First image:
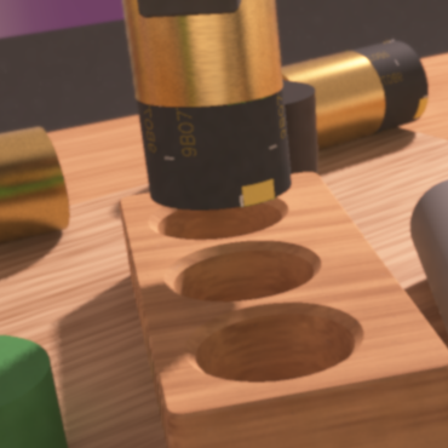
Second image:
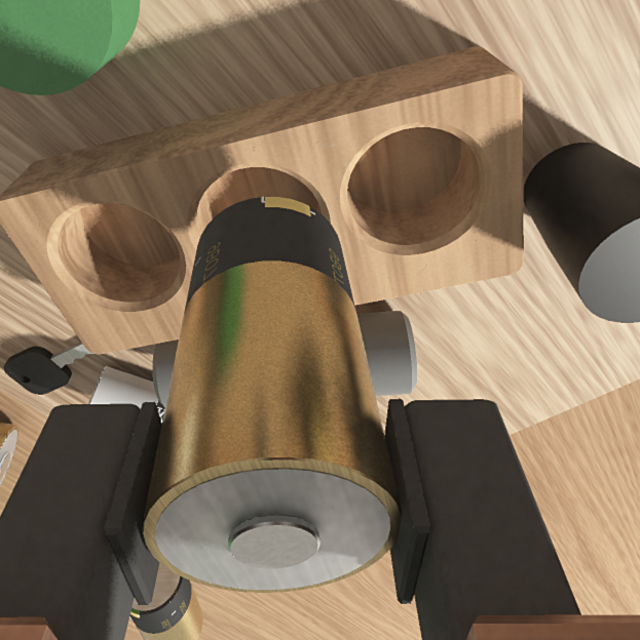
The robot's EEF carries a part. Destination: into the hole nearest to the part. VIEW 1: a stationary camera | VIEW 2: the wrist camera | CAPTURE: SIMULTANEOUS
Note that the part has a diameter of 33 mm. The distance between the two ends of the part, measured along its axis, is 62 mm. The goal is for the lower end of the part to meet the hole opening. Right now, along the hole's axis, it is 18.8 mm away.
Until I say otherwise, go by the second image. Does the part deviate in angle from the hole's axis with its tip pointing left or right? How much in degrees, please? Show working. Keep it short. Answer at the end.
Tip at [269, 259]
50 mm back along its center line: [272, 458]
If it were straight, that would be at [255, 459]
The difference has a component of 17.6 px right
At about 6.88 px/mm, that's 17.6 / 6.88 = 2.6 mm
Its back end leans asin(2.6 / 50) = 3° that way, so its tip points left
=> left, 3°
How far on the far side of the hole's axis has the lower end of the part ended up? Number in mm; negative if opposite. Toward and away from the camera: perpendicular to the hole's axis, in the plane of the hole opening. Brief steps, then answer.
The second image: tip at [269, 259], hole at [259, 228]
The first image: tip at [221, 190], hole at [243, 269]
Let g be the gap along the axis, d the offset away from the second image's camera, and s the offset to the right in the second image
s ≈ 3.2 mm
In the second image it looks 6.8 mm out along the axis: 0.53 g + 0.84 d - 0.02 s = 6.8
In the first image it looks 18.9 mm out along the axis: 0.92 g - 0.09 d + 0.37 s = 18.9
Solving: g = 18.9 mm, d = -3.7 mm
=> -3.7
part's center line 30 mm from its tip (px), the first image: [206, 62]
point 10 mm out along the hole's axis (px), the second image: [256, 250]
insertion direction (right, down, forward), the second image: [0.01, -0.56, 0.83]
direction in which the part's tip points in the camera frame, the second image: [-0.05, -0.56, 0.83]
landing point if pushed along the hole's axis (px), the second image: [272, 217]
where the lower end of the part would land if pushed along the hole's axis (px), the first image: [230, 264]
